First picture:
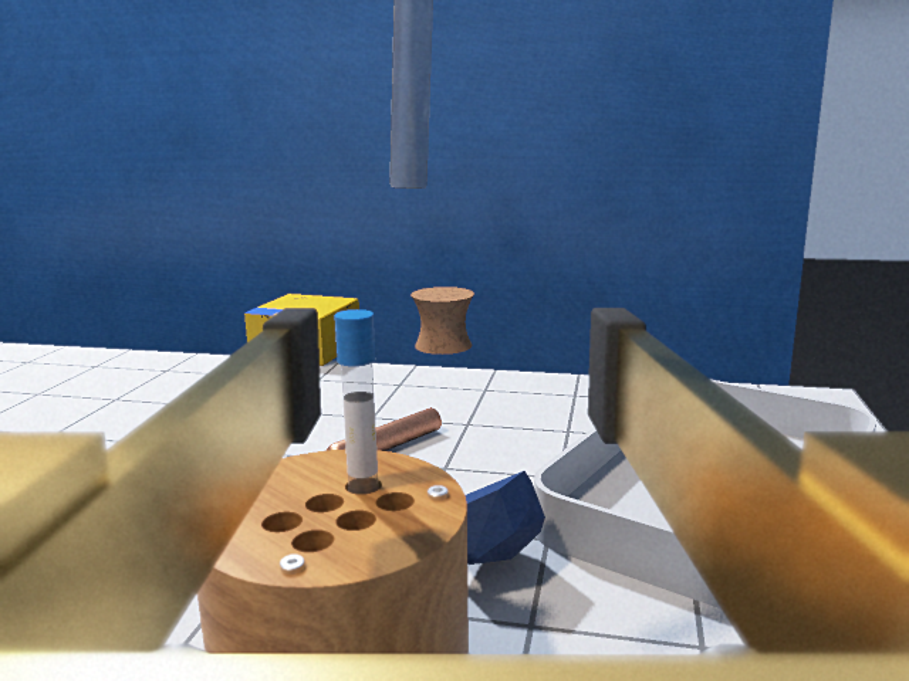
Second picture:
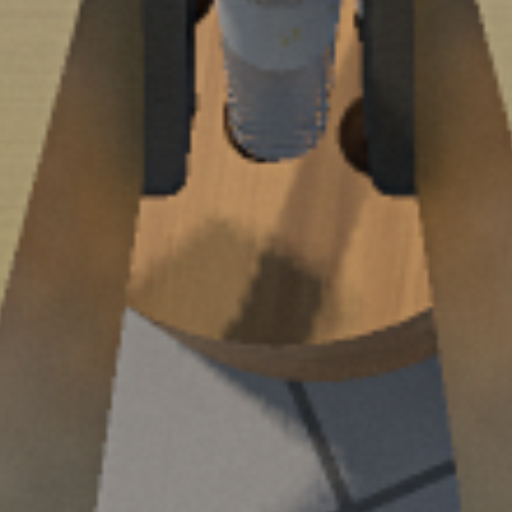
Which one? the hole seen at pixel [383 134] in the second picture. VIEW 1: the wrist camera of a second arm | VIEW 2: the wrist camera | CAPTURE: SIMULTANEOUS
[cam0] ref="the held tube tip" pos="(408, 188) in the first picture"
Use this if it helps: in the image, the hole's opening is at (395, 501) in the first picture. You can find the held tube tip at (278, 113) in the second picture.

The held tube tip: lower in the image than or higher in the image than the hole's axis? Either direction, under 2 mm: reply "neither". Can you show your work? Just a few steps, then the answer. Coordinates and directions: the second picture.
Tip at (278, 113), hole at (383, 134)
Gap along the axis ≈ 88.1 mm
Pushed straight in, it lands at (348, 235)
Its miss has a component of 100.7 px down in the image
Scale that way ≈ 8.38 px/mm
Offset = 100.7 / 8.38 = 12.0 mm
=> Lower
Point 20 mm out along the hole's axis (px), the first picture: (392, 436)
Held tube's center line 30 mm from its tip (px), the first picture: (412, 53)
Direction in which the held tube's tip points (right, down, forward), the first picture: [-0.04, 0.98, 0.22]
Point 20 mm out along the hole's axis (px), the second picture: (372, 106)
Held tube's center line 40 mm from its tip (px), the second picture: (278, 27)
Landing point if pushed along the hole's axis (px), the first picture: (419, 520)
